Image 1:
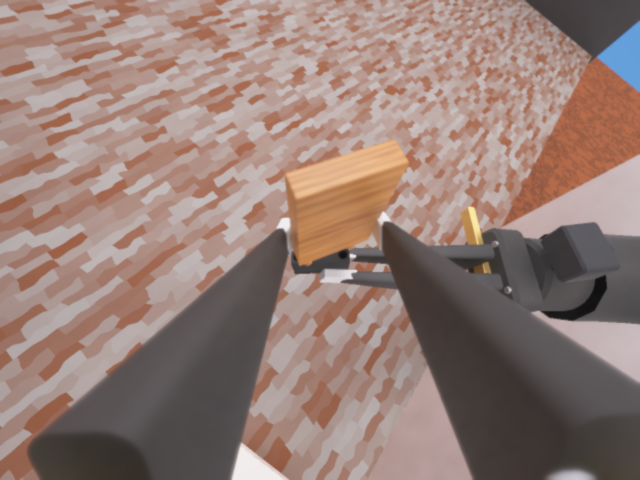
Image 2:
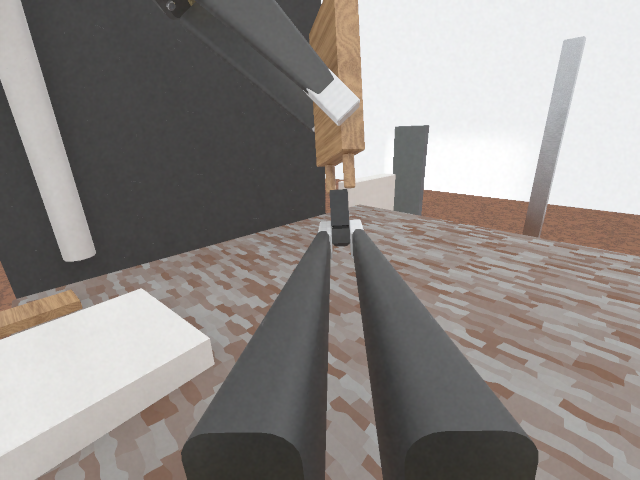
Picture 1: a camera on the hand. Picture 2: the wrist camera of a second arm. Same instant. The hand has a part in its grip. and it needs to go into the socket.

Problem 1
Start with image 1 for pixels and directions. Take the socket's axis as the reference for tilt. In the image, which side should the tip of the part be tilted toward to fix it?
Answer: Right
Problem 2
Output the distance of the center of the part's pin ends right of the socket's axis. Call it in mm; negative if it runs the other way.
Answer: +4.8
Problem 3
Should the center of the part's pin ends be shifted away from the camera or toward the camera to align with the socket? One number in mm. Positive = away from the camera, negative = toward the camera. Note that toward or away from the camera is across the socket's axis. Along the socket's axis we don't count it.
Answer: -0.7
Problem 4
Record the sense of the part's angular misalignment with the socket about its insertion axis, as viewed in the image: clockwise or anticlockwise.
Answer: anticlockwise
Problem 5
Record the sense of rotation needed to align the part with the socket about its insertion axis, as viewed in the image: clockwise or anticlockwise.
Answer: clockwise
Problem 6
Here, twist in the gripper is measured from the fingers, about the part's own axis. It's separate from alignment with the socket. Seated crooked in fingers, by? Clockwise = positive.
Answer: -20°
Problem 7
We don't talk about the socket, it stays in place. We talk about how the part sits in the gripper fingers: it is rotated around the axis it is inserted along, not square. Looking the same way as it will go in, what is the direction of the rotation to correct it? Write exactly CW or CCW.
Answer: CW
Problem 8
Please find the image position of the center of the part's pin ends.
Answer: (328, 253)
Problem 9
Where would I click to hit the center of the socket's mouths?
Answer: (320, 255)
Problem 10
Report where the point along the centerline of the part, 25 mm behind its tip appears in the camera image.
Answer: (332, 237)
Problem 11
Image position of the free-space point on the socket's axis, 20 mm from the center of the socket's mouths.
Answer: (319, 243)
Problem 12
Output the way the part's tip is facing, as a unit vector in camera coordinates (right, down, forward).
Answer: [-0.05, 0.37, 0.93]
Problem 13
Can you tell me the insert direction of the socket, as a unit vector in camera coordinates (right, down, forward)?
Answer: [0.02, 0.37, 0.93]
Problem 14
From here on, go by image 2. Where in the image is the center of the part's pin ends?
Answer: (339, 190)
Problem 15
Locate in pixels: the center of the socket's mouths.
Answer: (338, 194)
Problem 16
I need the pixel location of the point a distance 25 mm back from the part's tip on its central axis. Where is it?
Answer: (336, 138)
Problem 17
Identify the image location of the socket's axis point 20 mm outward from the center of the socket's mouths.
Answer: (336, 155)
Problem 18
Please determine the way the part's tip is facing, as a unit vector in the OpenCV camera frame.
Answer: [0.06, 1.00, 0.08]
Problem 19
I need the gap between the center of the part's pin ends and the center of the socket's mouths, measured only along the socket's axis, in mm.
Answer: 1.2
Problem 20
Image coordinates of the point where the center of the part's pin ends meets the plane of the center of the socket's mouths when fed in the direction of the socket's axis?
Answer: (339, 193)
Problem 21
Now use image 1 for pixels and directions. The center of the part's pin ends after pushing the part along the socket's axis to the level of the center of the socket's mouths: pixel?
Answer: (328, 254)
